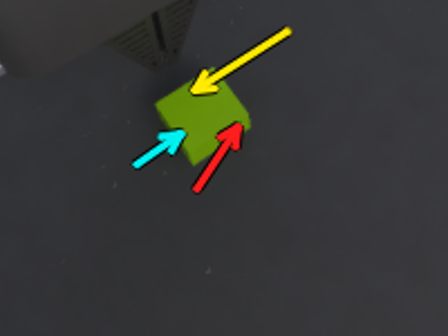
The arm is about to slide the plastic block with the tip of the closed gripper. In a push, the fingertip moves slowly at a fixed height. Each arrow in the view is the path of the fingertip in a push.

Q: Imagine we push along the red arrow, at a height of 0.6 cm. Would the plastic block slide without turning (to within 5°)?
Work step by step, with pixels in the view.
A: The push goes from (196, 189) to (237, 127).
In the view, it goes mostly up.
The center of mass is at (203, 115).
The push's line passes right of the center of mass.
Pushing up, right of the center of mass, turns it counterclockwise.
Answer: No.
